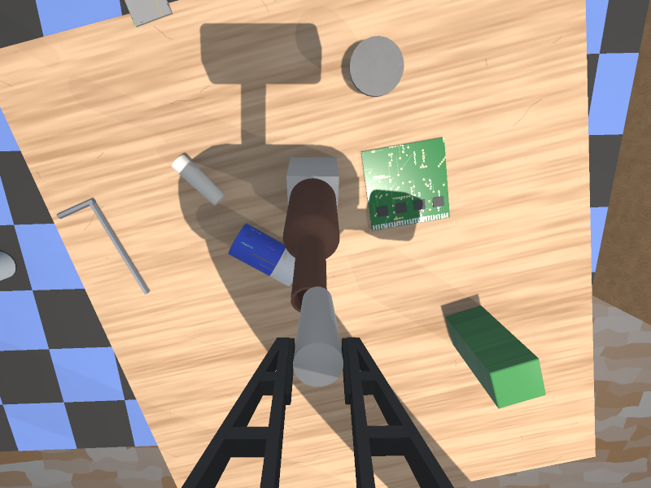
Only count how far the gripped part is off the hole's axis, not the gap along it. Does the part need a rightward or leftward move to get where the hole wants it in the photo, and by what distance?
Leftward, 3.3 mm
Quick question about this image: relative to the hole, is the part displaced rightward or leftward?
It's displaced rightward.
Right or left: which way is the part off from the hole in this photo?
It's off to the right.
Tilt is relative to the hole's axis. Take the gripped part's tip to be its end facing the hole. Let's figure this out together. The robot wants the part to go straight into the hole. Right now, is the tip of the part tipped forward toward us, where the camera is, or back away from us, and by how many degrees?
Back away from us, 17.9 degrees.
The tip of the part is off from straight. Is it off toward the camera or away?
away
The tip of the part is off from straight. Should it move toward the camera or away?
toward
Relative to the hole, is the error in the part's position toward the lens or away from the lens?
Toward the lens
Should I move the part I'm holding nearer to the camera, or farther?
I should move it farther.
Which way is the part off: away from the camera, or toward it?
toward
